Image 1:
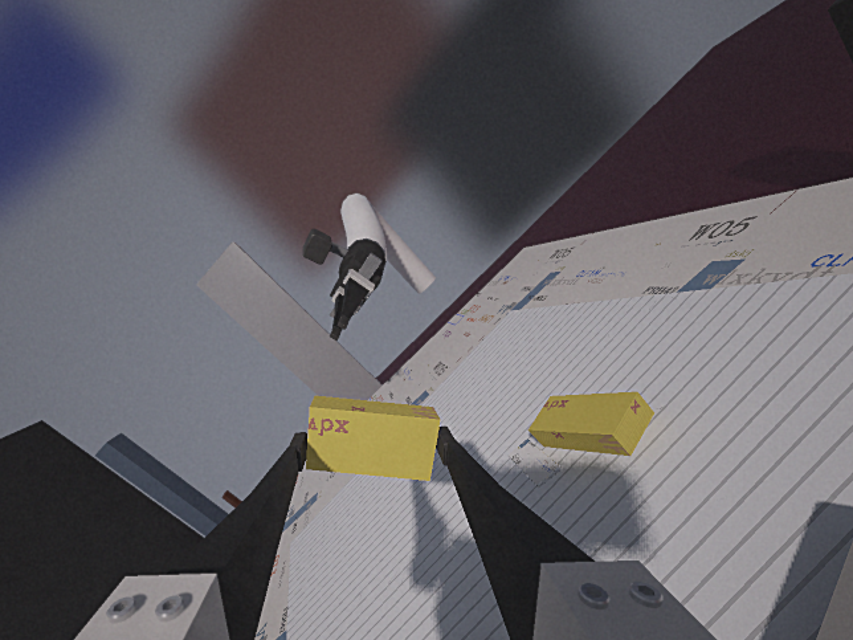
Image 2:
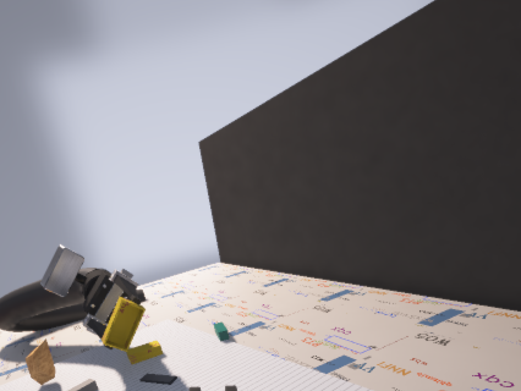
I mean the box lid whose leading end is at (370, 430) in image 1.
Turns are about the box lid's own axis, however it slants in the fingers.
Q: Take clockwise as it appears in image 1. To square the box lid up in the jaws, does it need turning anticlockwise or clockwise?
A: anticlockwise
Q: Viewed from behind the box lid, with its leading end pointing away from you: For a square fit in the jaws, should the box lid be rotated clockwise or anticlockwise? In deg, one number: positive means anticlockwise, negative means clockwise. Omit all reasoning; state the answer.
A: 8
